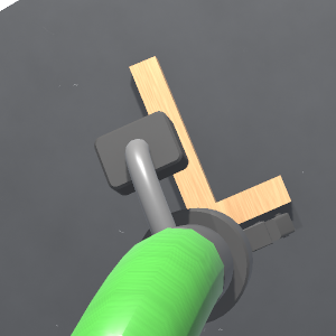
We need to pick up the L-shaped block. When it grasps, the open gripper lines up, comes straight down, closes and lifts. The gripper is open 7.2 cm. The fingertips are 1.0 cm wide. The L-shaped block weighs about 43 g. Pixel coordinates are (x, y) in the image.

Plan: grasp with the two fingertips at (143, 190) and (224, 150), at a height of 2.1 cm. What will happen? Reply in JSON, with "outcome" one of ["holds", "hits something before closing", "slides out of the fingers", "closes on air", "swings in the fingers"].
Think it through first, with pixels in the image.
Way in: clear.
Between the pads: nothing. They close 0.6 cm short of it.
Answer: {"outcome": "closes on air"}
